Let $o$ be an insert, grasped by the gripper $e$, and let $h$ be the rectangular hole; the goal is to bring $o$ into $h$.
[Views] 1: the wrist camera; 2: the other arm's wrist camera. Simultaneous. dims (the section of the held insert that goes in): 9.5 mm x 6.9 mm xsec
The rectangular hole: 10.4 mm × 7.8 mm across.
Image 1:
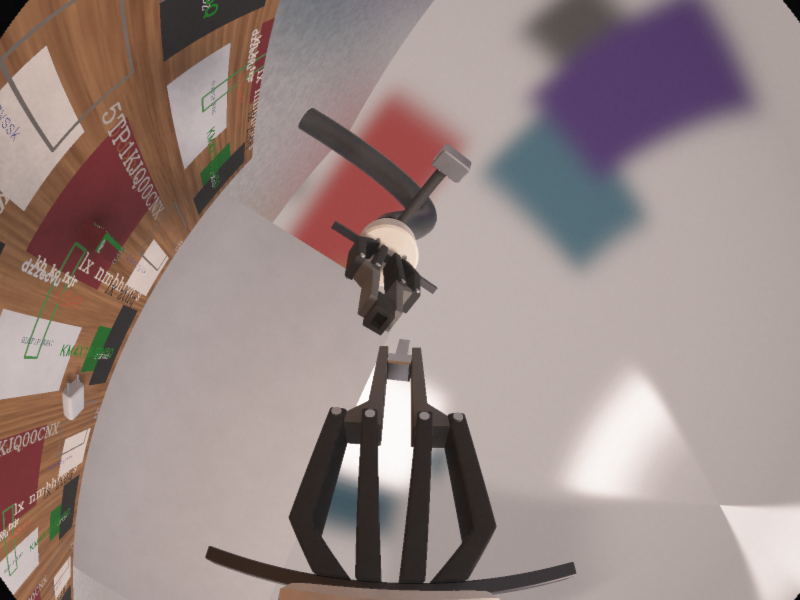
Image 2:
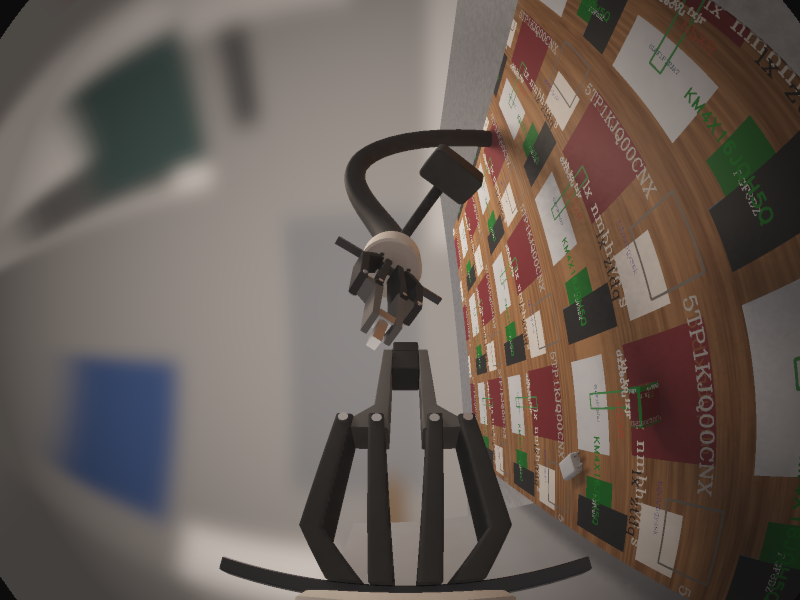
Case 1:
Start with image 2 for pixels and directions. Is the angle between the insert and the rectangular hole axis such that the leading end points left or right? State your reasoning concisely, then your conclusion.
Leading end at x=373, y=343
30 mm back along its center line: x=383, y=319
If it were straight, that would be at x=377, y=319
The difference has a component of 6.7 px right
At about 1.36 px/mm, that's 6.7 / 1.36 = 4.9 mm
Its tail end leans asin(4.9 / 30) = 9° that way, so its leading end points left
Answer: left

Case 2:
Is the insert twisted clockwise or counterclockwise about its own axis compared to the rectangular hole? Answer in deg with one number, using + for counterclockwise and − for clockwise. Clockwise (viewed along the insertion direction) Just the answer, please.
33

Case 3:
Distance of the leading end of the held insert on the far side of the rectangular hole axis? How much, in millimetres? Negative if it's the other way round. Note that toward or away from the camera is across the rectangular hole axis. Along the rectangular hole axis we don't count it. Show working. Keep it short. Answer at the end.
Image 2: leading end at x=373, y=343, rectangular hole at x=405, y=353
Image 1: leading end at x=404, y=345, rectangular hole at x=378, y=320
Let g be the gap along the axis, d the offset away from image 2's camera, and s the offset to the right in image 2
s ≈ -20.8 mm
In image 2 it looks 6.6 mm out along the axis: 0.62 g - 0.78 d - 0.07 s = 6.6
In image 1 it looks 14.4 mm out along the axis: 0.49 g + 0.8 d - 0.34 s = 14.4
Solving: g = 11.2 mm, d = 2.3 mm
Answer: 2.3
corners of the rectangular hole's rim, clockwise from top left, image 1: x=377, y=312, x=387, y=318, x=379, y=329, x=369, y=323
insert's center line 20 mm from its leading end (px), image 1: x=400, y=362
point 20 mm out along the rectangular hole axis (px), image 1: x=376, y=337
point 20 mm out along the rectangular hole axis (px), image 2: x=405, y=335
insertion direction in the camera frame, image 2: [0.00, 0.50, -0.87]
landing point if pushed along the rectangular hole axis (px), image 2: x=372, y=354
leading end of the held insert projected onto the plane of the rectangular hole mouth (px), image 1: x=404, y=336

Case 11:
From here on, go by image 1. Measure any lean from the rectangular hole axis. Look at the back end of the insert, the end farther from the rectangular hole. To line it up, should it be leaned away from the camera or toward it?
Away

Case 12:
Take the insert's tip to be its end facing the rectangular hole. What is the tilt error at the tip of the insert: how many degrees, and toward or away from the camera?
5° away from the camera
